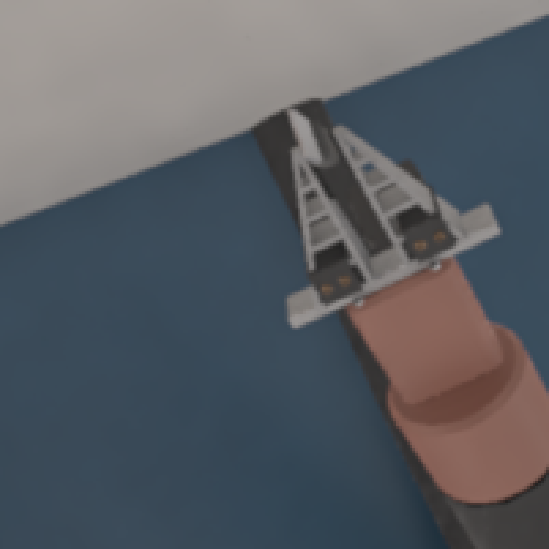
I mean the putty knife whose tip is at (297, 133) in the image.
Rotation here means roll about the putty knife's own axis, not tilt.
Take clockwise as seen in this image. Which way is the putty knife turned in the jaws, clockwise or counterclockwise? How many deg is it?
clockwise, 6.0°
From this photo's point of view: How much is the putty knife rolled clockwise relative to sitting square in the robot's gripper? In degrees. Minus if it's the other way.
6.0
